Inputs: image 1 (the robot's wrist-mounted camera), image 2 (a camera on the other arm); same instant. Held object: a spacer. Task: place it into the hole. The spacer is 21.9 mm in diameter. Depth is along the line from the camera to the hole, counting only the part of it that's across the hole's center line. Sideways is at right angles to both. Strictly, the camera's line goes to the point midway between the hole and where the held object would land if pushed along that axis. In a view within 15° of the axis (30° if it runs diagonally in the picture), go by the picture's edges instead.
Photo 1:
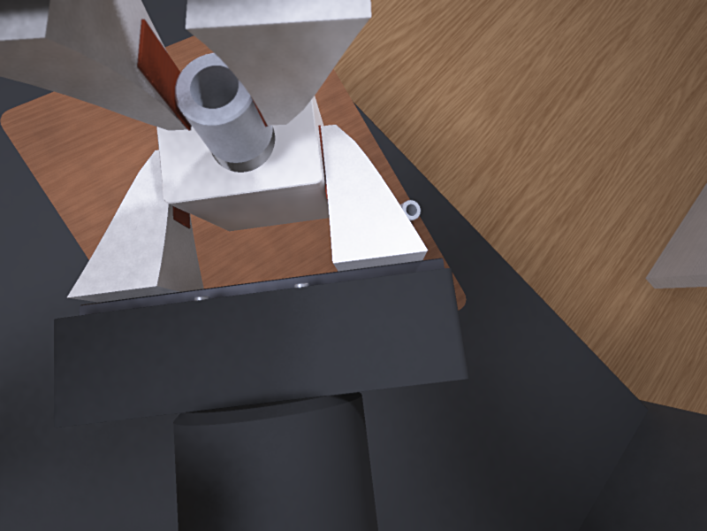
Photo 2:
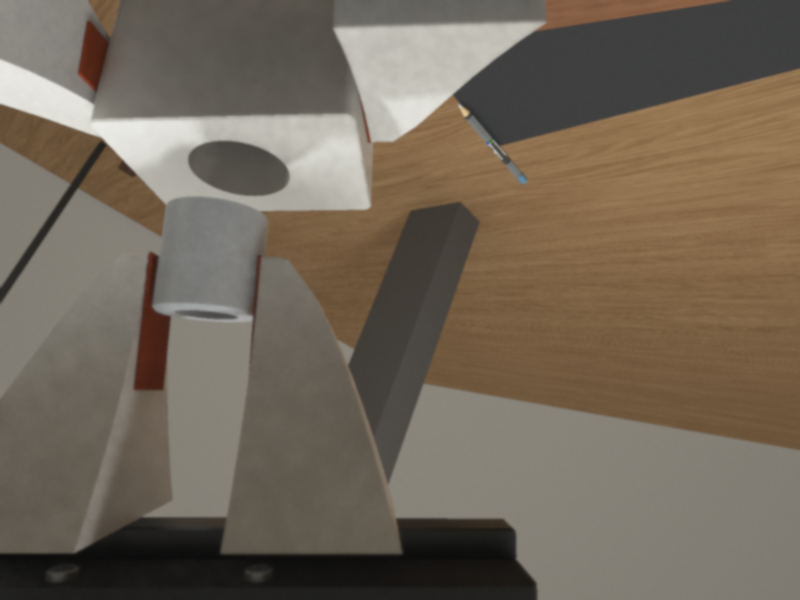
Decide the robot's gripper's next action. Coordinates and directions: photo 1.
Swing the spacer's tail end 8° down in the image, pivoting on its leading end. Shift the spacer 2.9 mm left and 2.1 mm up in the image. Then push it straight in.
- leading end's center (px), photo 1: (238, 130)
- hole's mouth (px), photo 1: (241, 139)
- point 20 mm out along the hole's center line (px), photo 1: (222, 116)
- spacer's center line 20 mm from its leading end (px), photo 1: (217, 93)
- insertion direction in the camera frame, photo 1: [0.05, 0.07, 1.00]
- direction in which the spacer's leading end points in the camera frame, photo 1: [0.03, 0.22, 0.98]
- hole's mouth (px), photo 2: (240, 170)
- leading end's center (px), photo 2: (218, 215)
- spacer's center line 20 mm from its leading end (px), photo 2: (208, 301)
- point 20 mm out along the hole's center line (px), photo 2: (230, 246)
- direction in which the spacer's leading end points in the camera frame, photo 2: [0.04, -0.98, 0.19]
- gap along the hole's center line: 13.2 mm
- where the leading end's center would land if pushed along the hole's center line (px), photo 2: (225, 165)
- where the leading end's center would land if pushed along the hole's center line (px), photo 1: (250, 145)

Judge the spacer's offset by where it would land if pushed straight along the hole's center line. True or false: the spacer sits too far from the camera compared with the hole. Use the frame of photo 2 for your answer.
False

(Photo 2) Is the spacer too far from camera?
No
